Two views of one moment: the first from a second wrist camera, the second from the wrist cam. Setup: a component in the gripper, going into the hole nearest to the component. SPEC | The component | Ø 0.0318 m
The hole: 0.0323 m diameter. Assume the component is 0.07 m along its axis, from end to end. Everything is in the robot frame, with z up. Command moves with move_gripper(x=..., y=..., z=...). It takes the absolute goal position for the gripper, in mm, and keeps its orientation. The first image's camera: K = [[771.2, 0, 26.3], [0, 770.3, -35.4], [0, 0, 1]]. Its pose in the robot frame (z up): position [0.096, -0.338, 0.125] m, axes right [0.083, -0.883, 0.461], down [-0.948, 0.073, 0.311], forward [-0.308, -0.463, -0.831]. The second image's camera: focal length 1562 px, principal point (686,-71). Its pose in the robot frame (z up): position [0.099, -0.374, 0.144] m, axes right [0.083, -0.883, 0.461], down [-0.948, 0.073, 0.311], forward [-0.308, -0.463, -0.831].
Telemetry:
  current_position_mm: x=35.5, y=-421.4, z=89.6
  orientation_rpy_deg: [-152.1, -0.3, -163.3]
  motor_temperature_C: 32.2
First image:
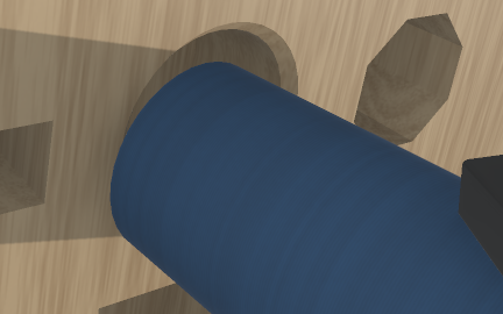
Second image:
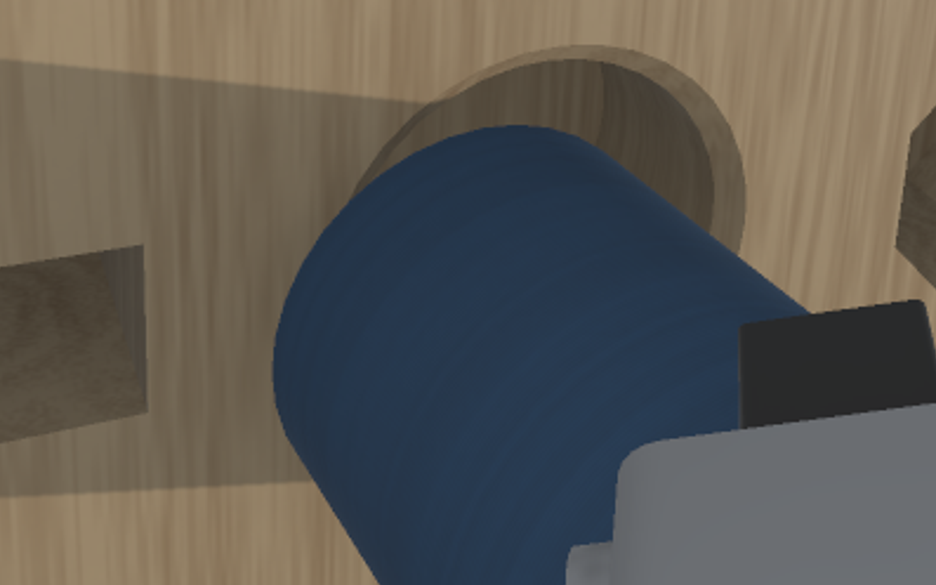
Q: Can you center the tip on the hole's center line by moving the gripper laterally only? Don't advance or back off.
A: move_gripper(x=37.7, y=-428.7, z=89.6)

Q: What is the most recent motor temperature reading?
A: 32.2 C
